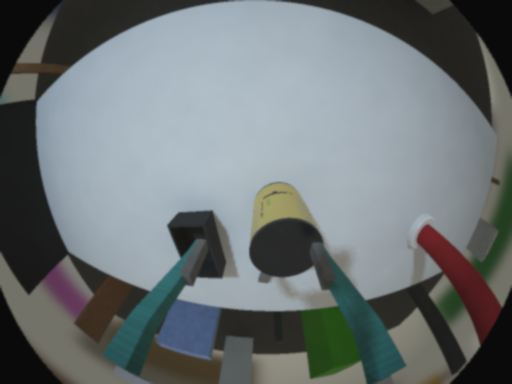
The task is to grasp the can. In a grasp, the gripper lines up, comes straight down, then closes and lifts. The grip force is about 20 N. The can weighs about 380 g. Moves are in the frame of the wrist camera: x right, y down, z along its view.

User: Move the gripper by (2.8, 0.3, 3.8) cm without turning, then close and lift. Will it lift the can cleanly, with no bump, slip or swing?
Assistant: Yes.

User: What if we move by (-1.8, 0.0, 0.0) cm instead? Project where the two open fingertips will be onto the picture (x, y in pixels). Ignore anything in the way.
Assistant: (188, 243) and (290, 249)

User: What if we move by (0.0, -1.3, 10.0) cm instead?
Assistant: (226, 214) and (289, 216)

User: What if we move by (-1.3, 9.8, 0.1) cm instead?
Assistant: (205, 324) and (288, 329)

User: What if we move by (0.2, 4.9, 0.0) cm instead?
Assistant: (214, 292) and (307, 294)
